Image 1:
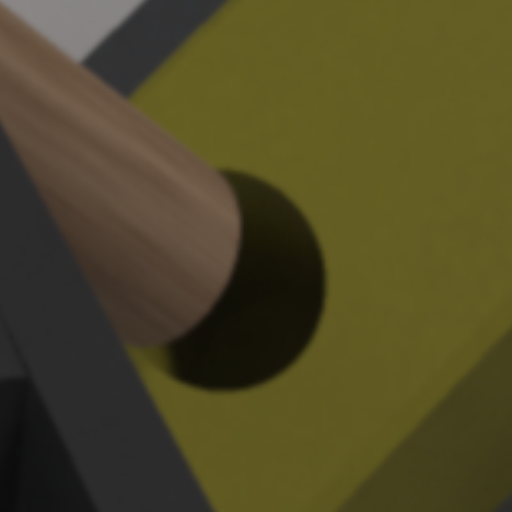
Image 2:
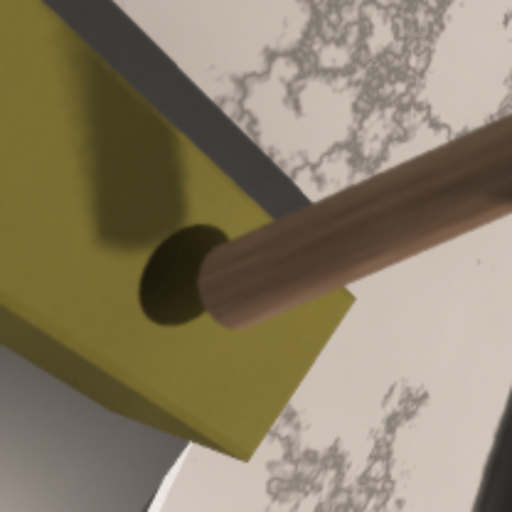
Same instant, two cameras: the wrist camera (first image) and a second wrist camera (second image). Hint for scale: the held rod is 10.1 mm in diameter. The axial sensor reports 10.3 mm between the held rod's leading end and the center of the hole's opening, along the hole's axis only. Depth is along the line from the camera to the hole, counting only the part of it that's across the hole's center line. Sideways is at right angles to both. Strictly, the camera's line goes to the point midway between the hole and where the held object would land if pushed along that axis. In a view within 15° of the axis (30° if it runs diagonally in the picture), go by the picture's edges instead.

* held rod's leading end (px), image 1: (162, 252)
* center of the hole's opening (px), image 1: (218, 277)
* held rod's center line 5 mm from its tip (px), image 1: (101, 206)
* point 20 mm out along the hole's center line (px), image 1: (143, 162)
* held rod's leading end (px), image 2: (235, 285)
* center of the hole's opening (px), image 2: (188, 274)
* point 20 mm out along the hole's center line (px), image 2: (306, 306)
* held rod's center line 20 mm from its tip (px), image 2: (379, 222)
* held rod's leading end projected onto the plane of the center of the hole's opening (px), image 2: (176, 269)
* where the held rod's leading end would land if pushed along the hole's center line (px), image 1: (199, 306)

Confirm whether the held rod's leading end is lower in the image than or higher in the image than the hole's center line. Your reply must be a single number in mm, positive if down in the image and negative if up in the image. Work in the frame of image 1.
+1.4

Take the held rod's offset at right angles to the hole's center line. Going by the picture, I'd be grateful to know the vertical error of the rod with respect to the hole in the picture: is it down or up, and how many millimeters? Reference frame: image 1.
Down, 1.4 mm

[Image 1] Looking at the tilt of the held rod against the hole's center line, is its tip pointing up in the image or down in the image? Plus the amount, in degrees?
15° down

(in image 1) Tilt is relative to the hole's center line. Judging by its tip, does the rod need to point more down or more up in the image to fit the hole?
up

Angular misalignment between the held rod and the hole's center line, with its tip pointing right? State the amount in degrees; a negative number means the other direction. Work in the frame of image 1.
+26

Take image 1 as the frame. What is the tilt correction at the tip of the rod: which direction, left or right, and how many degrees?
Left, 26°
